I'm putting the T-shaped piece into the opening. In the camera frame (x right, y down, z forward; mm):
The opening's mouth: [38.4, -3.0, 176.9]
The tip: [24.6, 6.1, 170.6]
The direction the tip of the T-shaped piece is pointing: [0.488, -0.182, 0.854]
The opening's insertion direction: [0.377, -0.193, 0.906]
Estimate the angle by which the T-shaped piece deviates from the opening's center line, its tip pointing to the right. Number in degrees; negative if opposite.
7
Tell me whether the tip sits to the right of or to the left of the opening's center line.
left
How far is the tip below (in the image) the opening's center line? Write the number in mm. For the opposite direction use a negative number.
7.6
